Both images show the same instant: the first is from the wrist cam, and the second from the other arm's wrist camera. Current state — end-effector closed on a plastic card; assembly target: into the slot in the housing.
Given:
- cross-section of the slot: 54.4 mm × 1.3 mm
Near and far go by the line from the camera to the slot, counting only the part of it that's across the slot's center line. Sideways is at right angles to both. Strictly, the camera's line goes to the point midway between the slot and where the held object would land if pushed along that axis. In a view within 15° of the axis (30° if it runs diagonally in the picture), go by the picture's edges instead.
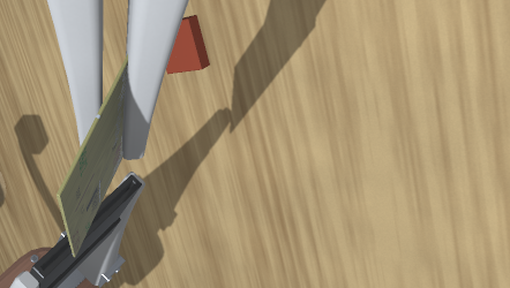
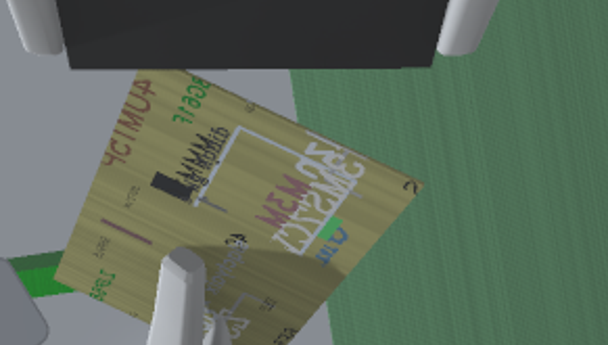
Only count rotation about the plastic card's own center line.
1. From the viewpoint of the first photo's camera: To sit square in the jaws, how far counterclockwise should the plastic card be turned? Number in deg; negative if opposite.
26
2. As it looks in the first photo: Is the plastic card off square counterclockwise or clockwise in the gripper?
Clockwise
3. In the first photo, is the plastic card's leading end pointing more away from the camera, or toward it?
Away
